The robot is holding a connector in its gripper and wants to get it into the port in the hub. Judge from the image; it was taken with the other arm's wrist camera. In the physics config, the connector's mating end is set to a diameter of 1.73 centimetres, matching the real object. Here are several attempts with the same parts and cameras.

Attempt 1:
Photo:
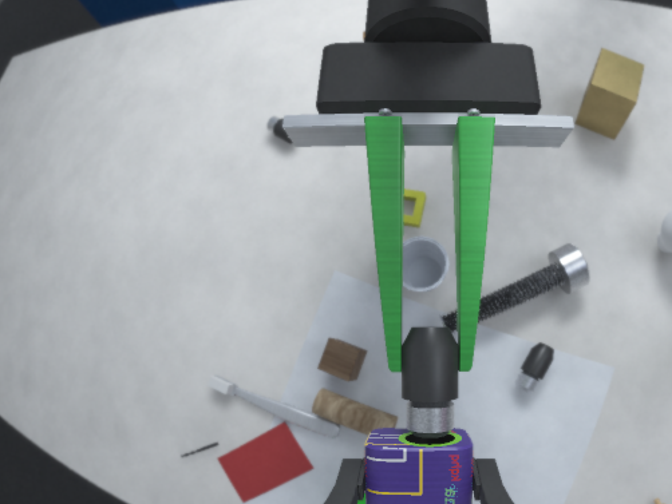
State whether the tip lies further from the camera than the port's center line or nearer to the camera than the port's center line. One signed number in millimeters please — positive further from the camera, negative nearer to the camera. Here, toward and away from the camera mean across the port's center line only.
0.0

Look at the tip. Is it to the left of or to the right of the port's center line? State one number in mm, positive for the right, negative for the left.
0.0

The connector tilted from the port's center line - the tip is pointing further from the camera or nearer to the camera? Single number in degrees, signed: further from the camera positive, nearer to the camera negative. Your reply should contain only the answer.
0

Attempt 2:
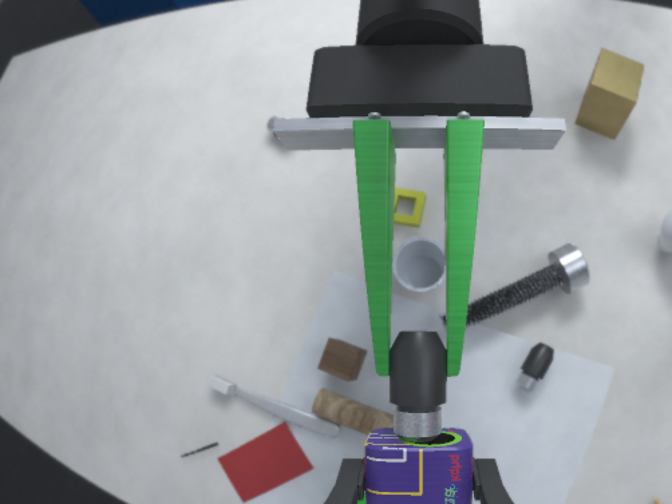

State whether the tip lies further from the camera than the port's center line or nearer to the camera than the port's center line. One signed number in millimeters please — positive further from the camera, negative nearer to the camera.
-0.3

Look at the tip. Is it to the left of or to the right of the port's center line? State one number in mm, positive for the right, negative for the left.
-4.4

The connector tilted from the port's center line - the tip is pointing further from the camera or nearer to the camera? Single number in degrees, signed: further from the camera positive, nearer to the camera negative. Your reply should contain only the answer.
0

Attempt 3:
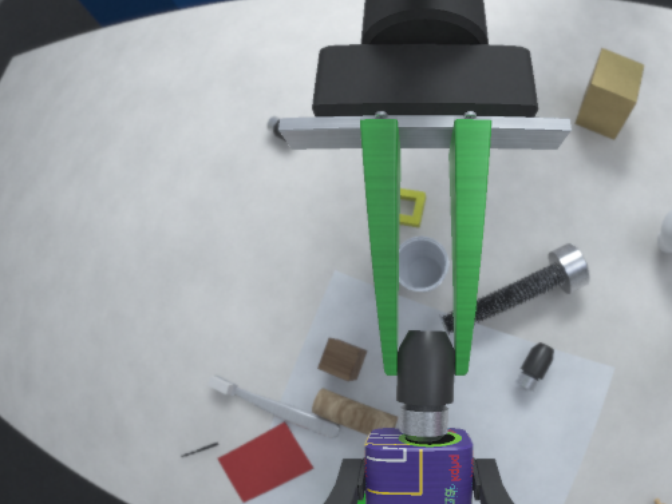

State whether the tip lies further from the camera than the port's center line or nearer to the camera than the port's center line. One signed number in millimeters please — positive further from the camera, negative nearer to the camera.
-1.0

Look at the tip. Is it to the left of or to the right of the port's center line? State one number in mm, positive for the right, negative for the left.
-2.4

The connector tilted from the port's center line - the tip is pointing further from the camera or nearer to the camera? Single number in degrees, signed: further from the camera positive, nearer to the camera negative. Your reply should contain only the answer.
-2

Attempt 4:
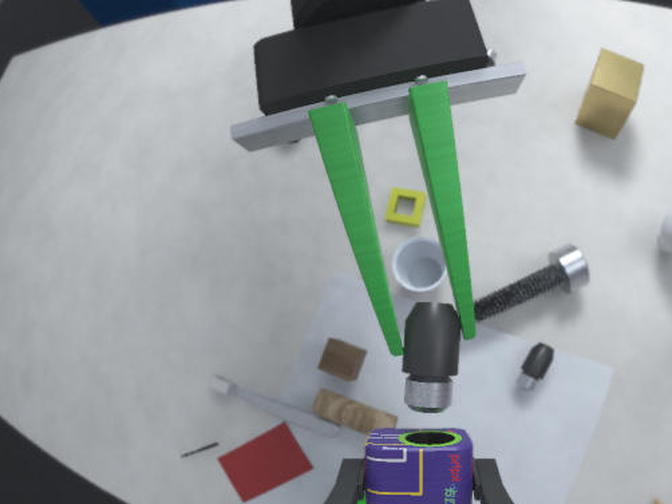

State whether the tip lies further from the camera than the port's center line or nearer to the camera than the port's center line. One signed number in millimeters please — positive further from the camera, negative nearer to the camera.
2.2

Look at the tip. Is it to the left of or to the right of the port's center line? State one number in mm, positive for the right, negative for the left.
-1.0

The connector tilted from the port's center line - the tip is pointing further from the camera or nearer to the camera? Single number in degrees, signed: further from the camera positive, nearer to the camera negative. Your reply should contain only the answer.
0

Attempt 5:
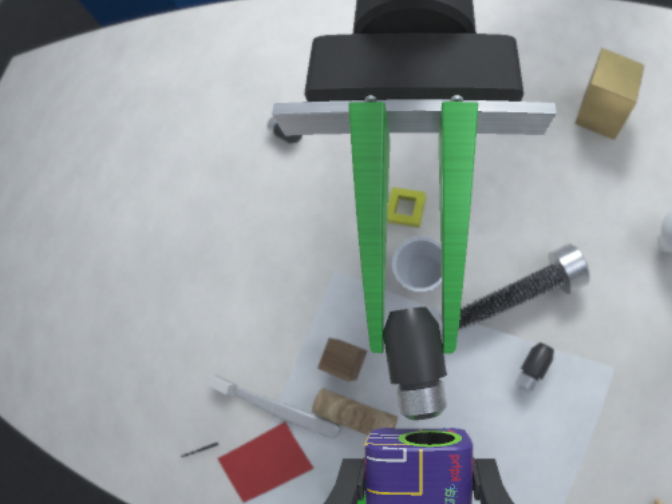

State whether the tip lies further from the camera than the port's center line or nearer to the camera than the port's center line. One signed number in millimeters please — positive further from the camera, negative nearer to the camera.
-0.1

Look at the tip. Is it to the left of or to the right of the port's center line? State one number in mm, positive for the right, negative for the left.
-2.0

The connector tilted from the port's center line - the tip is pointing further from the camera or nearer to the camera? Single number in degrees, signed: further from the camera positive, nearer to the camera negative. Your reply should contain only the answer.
0
